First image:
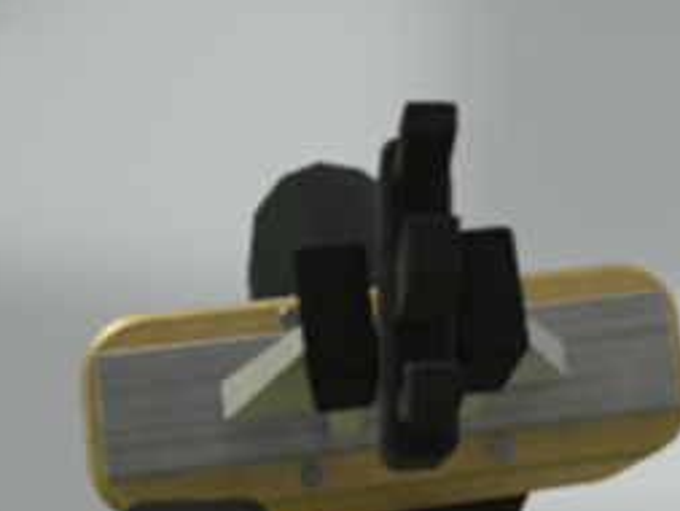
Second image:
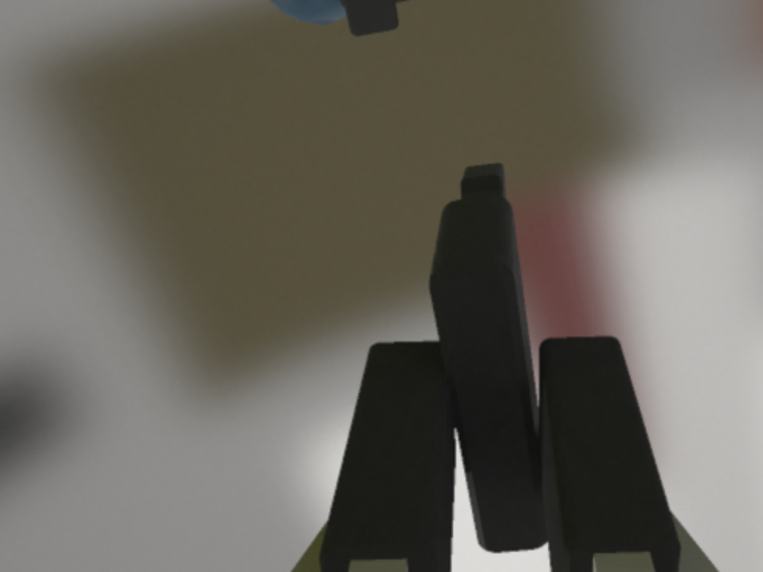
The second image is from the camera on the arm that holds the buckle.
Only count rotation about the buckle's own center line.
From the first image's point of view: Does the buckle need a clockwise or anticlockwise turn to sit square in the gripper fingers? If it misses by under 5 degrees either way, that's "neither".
anticlockwise
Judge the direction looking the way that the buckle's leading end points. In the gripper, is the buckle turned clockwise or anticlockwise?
anticlockwise
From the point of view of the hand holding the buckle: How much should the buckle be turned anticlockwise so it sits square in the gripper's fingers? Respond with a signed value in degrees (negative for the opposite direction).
-6.2
